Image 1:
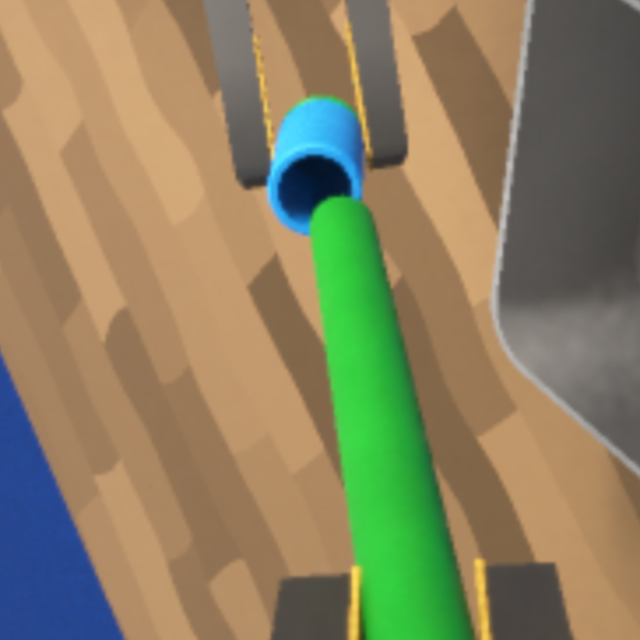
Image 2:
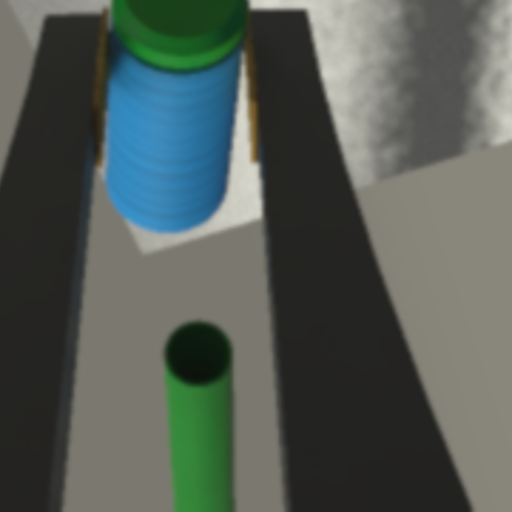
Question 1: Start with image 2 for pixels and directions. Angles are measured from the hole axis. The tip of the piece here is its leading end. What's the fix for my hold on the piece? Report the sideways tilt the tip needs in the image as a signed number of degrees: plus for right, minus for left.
4°
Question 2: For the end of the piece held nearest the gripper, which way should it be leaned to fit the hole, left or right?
left
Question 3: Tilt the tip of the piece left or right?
Right
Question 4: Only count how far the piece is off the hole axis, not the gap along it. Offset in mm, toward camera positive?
2.7 mm
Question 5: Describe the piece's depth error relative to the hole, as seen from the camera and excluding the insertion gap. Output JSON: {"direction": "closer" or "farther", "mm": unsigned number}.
{"direction": "closer", "mm": 2.7}
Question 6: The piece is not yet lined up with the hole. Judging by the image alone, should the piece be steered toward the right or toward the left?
Toward the left
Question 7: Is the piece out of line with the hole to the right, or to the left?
right
